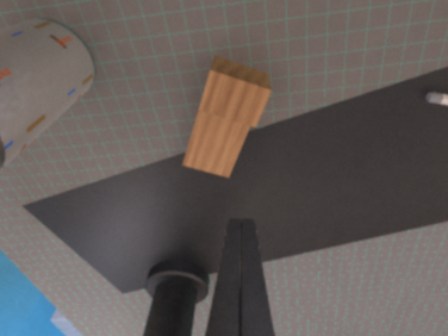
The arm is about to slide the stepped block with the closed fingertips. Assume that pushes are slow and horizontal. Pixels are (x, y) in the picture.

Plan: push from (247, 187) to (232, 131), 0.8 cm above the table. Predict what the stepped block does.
It slides, and turns clockwise by about 20° (seen from above).
